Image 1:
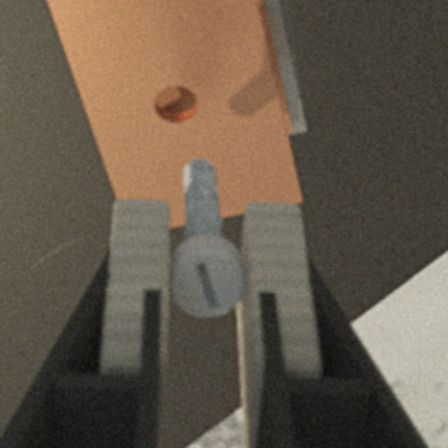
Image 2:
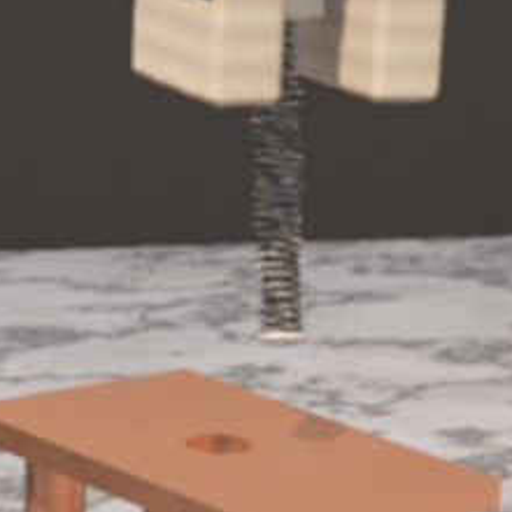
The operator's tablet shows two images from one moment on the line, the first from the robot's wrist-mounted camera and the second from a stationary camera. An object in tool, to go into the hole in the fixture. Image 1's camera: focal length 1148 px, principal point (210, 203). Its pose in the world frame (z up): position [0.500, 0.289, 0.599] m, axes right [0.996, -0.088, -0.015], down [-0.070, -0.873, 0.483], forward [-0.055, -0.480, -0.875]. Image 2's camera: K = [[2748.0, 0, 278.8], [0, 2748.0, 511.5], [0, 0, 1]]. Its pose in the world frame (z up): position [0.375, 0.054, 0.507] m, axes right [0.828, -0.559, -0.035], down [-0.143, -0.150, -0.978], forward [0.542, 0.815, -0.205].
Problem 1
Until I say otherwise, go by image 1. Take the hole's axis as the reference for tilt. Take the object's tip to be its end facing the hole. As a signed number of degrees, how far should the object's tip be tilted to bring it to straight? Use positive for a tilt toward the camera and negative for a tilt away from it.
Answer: +11.6°

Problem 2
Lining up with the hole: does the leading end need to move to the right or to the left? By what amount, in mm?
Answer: left, 2.9 mm

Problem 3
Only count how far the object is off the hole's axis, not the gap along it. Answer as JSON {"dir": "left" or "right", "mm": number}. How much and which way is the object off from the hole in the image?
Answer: {"dir": "right", "mm": 2.9}

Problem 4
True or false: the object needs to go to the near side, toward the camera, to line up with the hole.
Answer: True

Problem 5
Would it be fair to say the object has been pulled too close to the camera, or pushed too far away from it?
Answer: pushed

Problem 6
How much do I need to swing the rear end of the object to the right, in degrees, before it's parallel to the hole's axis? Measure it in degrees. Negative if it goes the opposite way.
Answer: -0.9

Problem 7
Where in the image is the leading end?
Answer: (199, 172)

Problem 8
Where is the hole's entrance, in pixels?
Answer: (176, 104)

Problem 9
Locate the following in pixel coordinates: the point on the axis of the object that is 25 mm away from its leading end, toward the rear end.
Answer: (206, 273)

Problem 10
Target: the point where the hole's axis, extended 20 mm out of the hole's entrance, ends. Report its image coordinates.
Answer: (174, 200)

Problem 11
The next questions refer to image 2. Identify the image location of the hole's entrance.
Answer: (219, 444)

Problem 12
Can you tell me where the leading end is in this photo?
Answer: (282, 337)

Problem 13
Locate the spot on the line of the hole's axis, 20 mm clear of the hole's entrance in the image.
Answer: (233, 191)

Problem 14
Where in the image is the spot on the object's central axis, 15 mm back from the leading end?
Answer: (277, 138)

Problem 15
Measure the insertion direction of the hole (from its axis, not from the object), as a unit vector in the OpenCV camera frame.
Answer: [-0.06, 0.95, 0.30]

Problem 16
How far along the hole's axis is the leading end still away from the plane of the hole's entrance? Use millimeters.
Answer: 9.3 mm

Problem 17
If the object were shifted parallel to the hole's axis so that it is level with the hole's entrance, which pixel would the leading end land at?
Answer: (275, 454)

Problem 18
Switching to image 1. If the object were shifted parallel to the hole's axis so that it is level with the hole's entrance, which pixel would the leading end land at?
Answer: (199, 130)

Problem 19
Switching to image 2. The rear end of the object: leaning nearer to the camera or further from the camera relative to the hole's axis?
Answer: further

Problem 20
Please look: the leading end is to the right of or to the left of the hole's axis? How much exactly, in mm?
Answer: right, 4.3 mm
